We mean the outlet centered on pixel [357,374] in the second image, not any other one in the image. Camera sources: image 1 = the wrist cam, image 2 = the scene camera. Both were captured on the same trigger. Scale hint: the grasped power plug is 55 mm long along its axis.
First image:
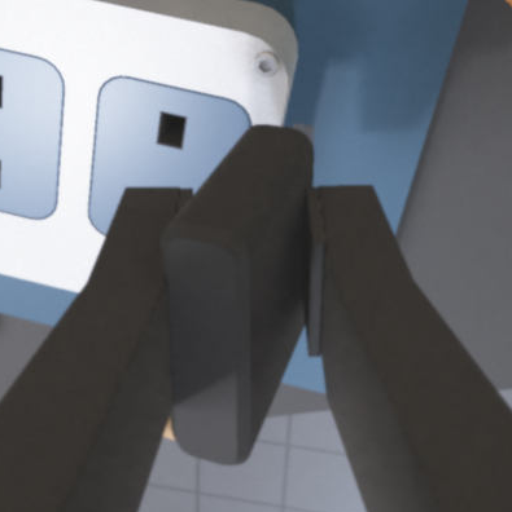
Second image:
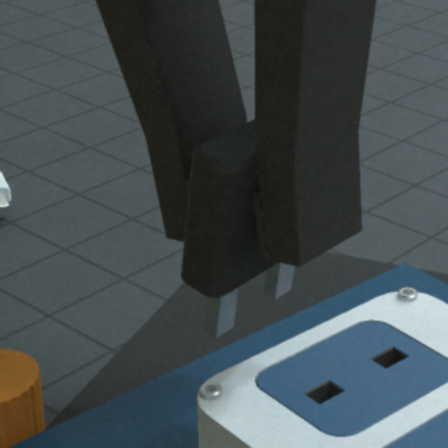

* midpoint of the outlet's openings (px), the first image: (165, 172)
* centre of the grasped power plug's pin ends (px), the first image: (303, 184)
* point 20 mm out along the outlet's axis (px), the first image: (140, 220)
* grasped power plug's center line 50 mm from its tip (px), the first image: (216, 336)
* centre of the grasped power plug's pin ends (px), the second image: (248, 310)
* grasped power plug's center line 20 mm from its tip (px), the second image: (257, 248)
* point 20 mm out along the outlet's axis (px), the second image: (359, 304)
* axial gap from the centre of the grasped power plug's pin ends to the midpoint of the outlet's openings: 8.2 mm
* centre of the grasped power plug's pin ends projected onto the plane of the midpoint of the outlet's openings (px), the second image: (249, 338)
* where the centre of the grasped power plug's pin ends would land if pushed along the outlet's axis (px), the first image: (306, 166)

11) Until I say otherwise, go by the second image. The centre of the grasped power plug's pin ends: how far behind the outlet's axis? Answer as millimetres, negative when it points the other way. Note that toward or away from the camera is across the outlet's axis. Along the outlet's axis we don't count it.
+17.0

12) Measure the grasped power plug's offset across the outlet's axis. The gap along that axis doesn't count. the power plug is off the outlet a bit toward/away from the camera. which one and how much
away, 17.0 mm

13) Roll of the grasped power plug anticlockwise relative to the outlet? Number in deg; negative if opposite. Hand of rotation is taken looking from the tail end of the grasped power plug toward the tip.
+10

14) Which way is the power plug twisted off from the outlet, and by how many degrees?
Counterclockwise, 10°

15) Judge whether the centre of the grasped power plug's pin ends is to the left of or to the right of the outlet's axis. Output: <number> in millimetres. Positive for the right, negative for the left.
-27.4

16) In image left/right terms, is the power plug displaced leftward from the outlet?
Yes

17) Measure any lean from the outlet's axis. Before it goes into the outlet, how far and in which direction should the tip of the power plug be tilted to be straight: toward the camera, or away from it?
7° toward the camera

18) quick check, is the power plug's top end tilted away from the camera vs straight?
no

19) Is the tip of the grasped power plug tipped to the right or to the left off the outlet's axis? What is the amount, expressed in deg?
left, 7°

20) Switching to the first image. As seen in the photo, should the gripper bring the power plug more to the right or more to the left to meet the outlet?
It should bring it more to the left.
